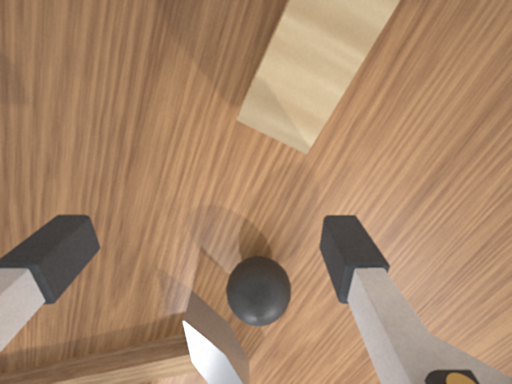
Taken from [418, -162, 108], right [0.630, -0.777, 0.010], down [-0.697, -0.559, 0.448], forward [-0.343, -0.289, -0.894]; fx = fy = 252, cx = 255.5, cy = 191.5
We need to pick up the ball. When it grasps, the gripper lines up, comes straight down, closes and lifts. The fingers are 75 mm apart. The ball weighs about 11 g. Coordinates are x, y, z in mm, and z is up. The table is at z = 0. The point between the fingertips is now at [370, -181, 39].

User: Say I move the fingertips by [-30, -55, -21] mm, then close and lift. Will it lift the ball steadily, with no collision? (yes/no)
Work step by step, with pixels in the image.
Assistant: Open fingertips: [198, 301] and [345, 300]
Their height above the table: 18 mm
Way in: clear.
The fingers overlap it by 15 mm from their tips.
Width at the pads: 31 mm
Once gripped, the pads press on it about 10° from head-on.
Weight: about 11 g
Center of mass: [258, 289], 6 mm horizontally from the middle of where it's gripped
The pads can hold that.
Answer: yes
